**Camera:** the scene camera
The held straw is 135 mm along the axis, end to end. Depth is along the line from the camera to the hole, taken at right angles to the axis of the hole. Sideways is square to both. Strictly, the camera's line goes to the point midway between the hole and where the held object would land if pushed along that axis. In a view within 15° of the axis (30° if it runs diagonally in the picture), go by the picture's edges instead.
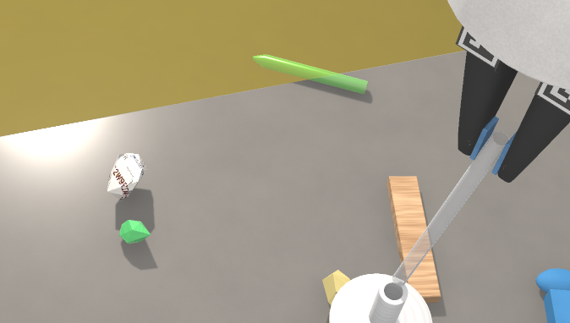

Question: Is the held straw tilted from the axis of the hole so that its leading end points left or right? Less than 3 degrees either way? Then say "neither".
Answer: Left
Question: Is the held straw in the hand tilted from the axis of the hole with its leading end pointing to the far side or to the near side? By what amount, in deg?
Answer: Far side, 1 degree
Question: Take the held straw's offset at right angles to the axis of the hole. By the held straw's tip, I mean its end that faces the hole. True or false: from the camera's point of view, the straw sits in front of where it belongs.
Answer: False
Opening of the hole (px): [393, 291]
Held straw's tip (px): [399, 279]
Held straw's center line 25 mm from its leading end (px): [413, 258]
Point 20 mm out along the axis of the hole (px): [401, 272]
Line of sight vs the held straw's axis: 30 degrees
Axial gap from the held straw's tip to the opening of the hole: 3 mm
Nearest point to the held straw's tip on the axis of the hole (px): [394, 288]
